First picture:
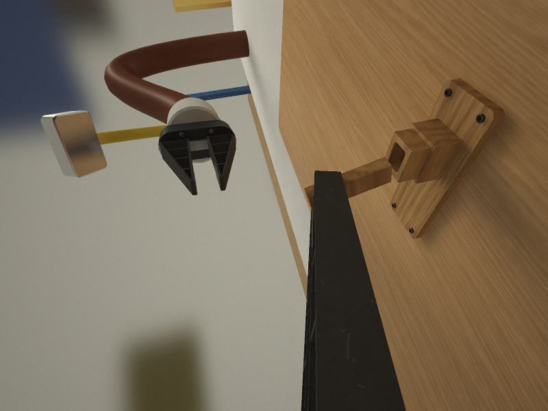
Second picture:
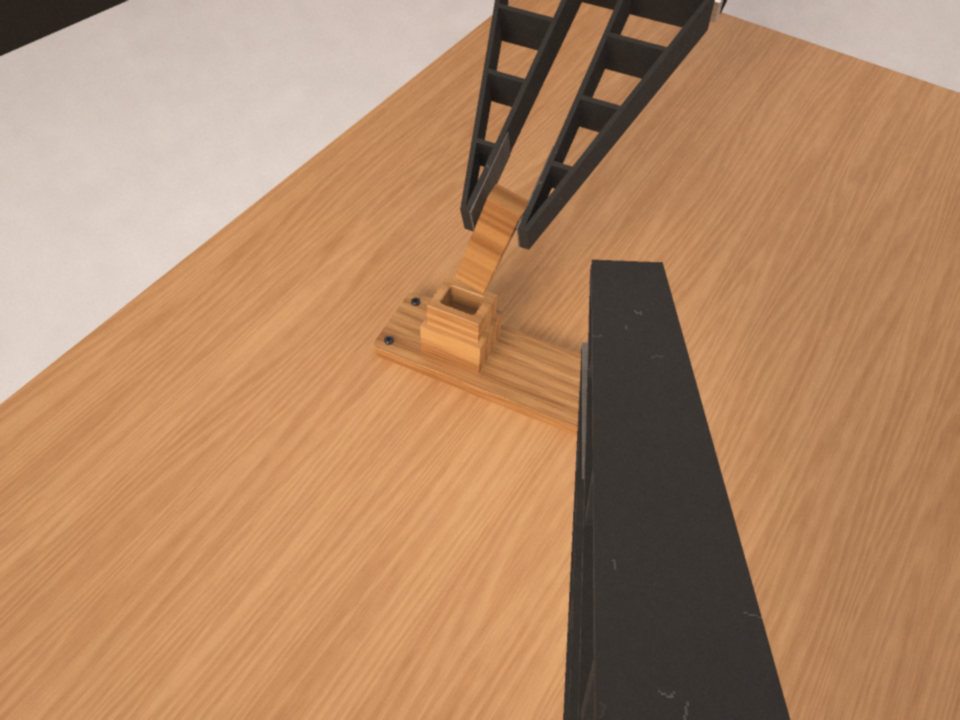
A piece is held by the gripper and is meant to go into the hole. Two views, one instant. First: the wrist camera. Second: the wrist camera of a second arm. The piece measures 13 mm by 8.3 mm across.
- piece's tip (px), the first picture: (387, 169)
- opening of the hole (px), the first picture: (395, 157)
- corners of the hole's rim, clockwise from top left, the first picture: (395, 141), (405, 153), (396, 173), (387, 161)
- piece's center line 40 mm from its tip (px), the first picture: (318, 196)
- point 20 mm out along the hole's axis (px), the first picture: (362, 164)
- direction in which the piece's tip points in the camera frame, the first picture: [0.93, -0.36, -0.05]
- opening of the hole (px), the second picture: (462, 299)
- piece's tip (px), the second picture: (473, 278)
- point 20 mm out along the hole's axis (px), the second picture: (463, 263)
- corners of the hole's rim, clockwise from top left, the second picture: (450, 285), (484, 297), (474, 315), (439, 302)
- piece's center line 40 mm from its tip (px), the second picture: (503, 211)
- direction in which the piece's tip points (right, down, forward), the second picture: [-0.27, 0.50, 0.82]
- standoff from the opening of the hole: 7.4 mm
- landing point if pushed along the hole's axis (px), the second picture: (472, 291)
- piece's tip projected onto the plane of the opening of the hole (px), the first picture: (400, 166)

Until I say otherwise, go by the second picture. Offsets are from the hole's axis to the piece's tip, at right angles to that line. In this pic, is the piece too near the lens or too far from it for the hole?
Too far

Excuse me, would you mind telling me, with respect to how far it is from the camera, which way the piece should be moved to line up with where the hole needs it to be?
Nearer the camera

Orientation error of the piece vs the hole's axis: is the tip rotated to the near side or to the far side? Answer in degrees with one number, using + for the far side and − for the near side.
5.9

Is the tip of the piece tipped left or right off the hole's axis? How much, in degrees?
left, 13.5°

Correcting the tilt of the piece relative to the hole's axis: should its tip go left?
no

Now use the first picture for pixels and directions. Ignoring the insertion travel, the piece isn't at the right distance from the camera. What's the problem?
It's too close to the camera.

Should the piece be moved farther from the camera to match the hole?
Yes
